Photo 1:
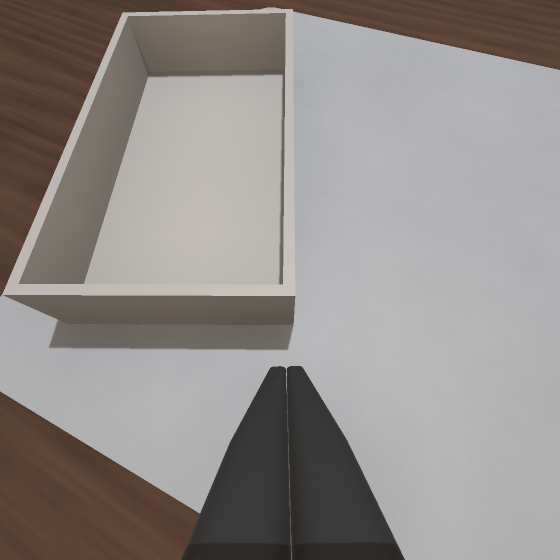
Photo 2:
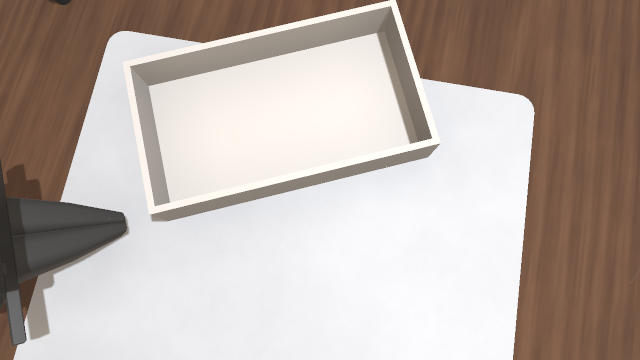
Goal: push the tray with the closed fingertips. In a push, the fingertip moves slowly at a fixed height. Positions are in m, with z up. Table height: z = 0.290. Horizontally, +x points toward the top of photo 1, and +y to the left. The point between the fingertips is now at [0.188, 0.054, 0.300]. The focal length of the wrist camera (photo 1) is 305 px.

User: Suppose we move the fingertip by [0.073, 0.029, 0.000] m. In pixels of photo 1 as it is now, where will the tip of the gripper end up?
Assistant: [221, 216]

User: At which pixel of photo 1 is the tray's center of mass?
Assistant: [198, 154]

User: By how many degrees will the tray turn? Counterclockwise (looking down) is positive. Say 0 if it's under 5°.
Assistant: 0

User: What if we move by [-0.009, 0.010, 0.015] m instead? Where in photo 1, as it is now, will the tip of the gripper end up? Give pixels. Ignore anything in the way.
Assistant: [253, 410]

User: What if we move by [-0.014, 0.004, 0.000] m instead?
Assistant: [276, 426]

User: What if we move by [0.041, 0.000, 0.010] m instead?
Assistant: [285, 267]
